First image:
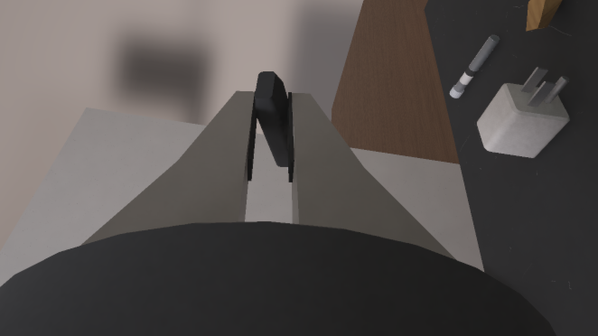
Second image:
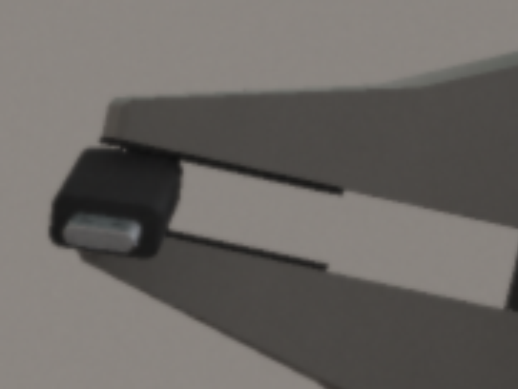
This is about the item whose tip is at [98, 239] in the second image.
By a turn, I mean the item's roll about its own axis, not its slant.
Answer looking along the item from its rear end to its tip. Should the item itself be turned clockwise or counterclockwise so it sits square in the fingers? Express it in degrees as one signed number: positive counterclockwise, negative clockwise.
5
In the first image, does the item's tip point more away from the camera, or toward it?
Away
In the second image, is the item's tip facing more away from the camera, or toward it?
Toward
